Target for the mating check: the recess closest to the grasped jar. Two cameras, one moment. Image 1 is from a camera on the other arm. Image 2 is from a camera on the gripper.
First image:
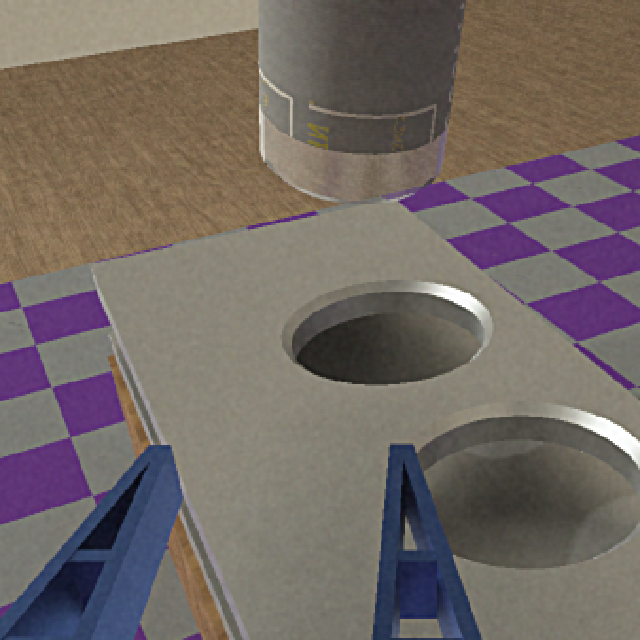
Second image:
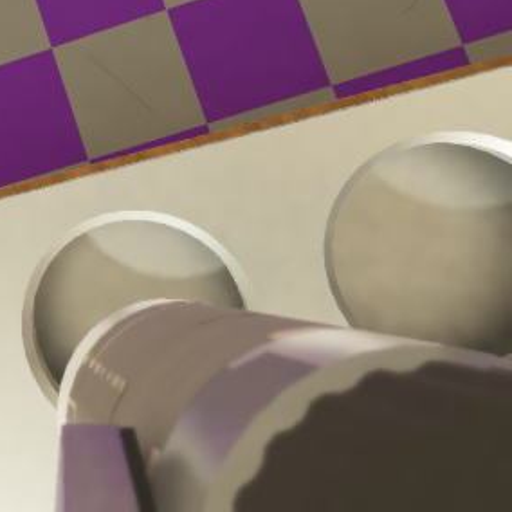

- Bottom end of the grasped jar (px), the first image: (351, 160)
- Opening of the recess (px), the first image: (387, 328)
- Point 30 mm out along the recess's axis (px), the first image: (377, 200)
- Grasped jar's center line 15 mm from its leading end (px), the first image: (356, 86)
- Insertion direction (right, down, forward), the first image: [0.04, 0.80, 0.60]
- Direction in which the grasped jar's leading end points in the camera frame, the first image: [-0.12, 0.68, 0.72]
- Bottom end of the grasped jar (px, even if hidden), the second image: (171, 417)
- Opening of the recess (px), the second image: (138, 329)
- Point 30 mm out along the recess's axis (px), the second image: (144, 366)
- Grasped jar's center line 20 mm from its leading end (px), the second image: (211, 445)
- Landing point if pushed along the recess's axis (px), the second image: (157, 355)
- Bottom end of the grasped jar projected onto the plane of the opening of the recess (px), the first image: (367, 338)

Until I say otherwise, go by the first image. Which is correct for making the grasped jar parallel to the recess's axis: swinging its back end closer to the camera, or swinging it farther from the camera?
Farther

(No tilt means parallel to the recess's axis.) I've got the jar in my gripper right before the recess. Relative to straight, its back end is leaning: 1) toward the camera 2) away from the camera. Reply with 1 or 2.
1

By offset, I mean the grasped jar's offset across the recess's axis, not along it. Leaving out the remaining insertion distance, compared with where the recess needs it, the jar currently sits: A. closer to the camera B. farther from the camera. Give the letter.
A

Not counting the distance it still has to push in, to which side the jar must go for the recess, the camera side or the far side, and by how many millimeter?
To the far side, 4 mm.

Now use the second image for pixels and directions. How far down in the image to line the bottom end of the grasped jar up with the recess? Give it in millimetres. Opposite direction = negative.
-5

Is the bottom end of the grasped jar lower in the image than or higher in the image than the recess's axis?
Lower

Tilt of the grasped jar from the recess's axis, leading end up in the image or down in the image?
Down
